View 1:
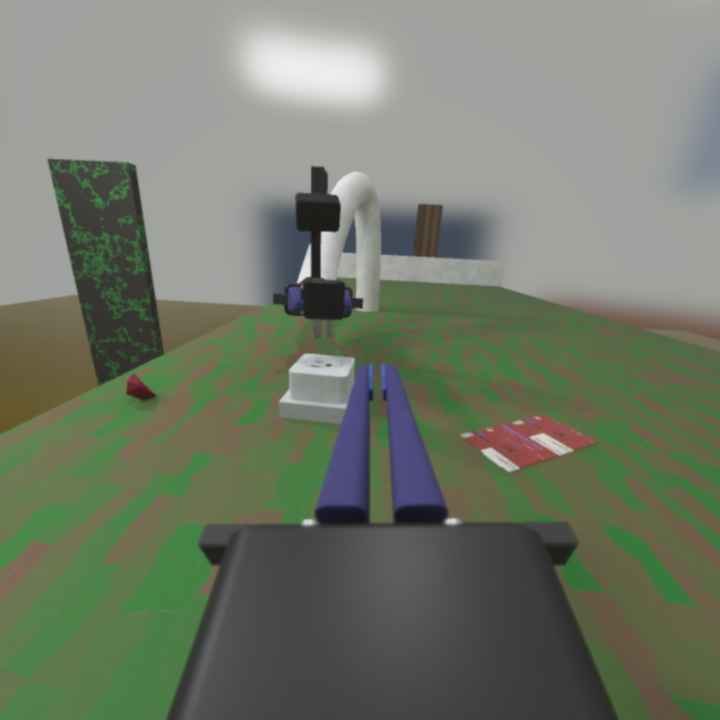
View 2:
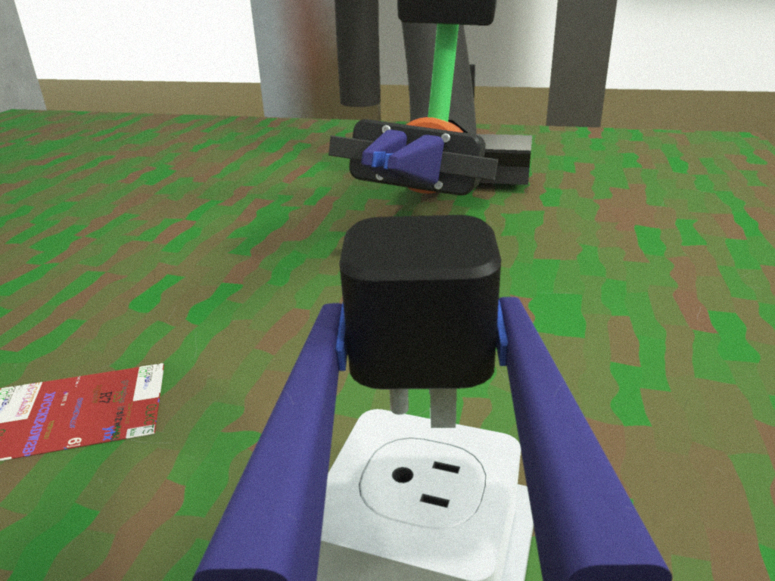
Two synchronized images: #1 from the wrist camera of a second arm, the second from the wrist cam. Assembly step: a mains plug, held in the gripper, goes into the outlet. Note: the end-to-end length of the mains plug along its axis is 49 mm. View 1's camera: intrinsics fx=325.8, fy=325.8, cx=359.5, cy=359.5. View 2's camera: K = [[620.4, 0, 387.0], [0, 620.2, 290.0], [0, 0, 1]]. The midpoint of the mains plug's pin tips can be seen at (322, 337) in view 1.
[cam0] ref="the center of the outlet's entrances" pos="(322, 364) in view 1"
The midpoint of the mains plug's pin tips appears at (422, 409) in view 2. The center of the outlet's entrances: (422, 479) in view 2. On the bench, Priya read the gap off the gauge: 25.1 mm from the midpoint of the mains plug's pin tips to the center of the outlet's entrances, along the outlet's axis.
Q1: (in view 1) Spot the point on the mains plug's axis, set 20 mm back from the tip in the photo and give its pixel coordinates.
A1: (323, 314)

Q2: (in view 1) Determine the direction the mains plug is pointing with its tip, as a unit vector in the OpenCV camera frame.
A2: [-0.05, 0.96, 0.28]

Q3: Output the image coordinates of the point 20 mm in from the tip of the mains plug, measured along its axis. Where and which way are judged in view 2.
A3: (421, 347)

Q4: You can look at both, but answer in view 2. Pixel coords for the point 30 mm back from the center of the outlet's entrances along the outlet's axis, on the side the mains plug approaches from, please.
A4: (422, 394)

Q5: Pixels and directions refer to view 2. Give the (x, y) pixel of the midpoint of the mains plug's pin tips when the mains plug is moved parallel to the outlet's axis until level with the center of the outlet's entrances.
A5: (422, 479)

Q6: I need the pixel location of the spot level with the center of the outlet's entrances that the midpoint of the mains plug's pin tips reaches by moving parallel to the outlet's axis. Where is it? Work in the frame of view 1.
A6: (322, 364)

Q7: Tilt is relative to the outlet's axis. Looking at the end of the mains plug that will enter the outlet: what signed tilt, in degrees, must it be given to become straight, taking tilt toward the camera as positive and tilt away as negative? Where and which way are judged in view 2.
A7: 2.5°

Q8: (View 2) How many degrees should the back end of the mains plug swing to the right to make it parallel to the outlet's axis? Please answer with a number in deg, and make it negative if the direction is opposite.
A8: 0.5

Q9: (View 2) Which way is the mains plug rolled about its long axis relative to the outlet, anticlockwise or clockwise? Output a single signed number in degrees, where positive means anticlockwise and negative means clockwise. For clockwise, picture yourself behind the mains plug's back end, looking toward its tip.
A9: 16.8

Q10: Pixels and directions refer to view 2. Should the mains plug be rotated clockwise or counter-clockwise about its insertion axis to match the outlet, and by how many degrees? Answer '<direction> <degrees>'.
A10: clockwise 16.8
